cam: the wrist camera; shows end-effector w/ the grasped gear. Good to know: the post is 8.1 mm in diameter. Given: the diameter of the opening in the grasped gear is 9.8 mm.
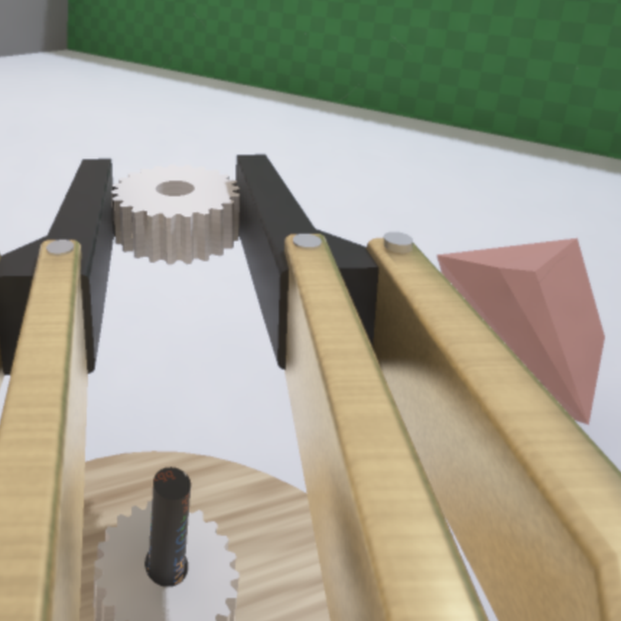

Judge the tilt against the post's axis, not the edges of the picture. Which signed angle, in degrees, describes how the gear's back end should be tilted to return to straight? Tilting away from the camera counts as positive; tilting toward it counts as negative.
+2°

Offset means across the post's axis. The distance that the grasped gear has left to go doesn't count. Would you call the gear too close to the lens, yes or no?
No

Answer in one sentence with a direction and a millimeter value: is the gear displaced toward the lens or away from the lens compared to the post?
It is displaced 33.7 mm away from the lens.

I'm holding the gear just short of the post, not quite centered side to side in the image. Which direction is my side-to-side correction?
Rightward.

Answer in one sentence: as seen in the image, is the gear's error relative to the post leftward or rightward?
Its error is leftward.

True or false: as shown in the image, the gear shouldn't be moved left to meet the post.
True

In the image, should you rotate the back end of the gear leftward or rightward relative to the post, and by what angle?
Rightward, 4°
